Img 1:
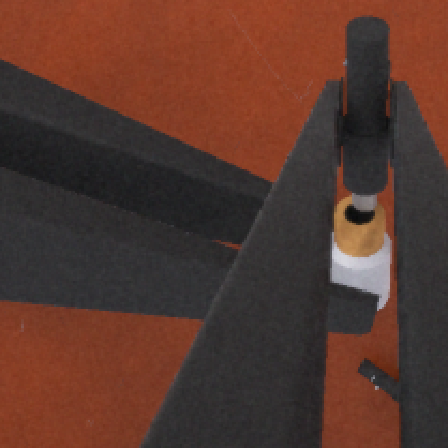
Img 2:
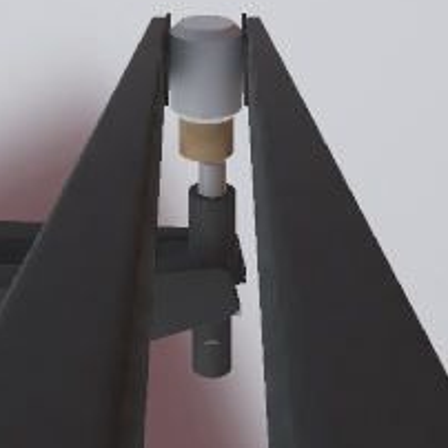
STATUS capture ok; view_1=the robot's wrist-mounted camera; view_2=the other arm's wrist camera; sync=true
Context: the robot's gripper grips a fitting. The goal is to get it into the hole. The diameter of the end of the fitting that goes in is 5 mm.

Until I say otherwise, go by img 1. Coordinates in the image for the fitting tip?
[364, 202]
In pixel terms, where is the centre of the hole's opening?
[359, 213]
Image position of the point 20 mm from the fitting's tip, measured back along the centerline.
[366, 124]
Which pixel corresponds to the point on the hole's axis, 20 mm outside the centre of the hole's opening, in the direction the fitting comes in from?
[360, 135]
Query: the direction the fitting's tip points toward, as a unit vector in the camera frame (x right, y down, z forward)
[0.02, 0.83, 0.56]
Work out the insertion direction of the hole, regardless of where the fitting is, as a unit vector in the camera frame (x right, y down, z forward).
[0.02, 0.83, 0.56]
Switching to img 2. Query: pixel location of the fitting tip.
[212, 159]
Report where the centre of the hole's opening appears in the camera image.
[206, 150]
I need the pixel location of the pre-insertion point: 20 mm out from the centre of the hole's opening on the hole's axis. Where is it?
[206, 253]
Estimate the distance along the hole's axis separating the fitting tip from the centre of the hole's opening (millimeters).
2.0
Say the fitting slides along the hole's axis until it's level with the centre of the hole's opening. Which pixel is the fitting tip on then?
[212, 149]
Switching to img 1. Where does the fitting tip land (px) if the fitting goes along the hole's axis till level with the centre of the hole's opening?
[364, 209]
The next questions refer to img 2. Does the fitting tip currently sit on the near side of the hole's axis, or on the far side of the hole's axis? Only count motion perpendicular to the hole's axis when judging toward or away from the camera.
Far side
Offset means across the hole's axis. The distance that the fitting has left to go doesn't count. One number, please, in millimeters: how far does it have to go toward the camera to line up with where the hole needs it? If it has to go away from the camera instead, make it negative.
+0.8 mm
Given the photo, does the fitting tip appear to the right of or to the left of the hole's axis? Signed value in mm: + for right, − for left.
1.1
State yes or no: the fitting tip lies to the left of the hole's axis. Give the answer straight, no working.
No
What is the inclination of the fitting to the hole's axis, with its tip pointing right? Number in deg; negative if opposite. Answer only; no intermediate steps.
0
